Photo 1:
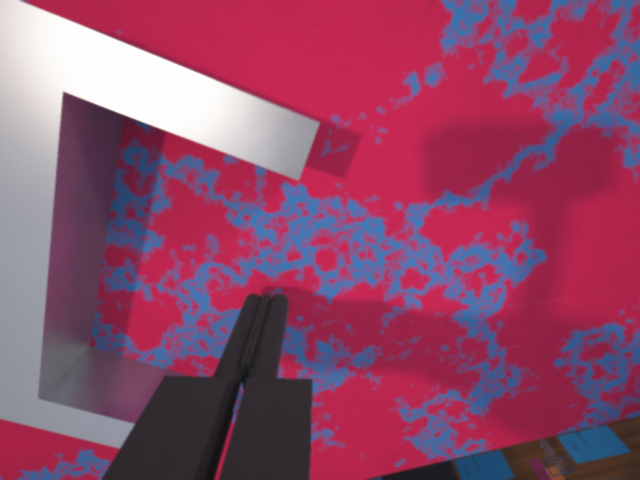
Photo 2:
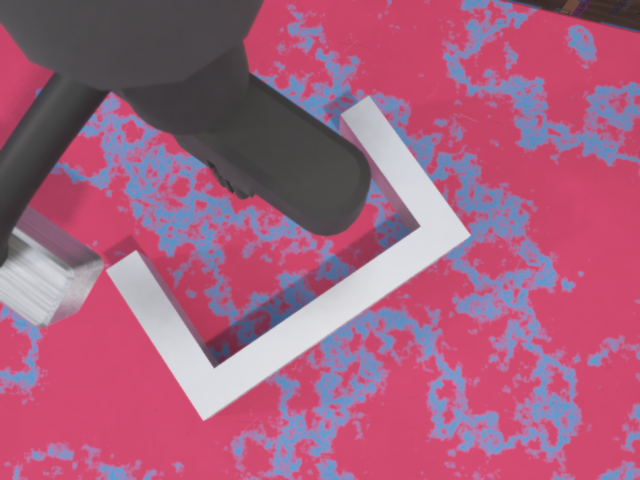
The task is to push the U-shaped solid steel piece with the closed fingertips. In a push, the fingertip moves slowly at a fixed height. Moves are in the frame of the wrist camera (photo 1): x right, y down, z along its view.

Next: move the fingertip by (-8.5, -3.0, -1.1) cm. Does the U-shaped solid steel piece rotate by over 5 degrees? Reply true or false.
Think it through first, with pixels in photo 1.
The push goes from (267, 304) to (39, 231).
In photo 1, it goes mostly left.
The center of mass is at (110, 265). Projected to the push's height, it's at (120, 258).
The push's line passes through the center of mass.
Pushing left, through the center of mass, slides it with almost no turn.
Answer: false
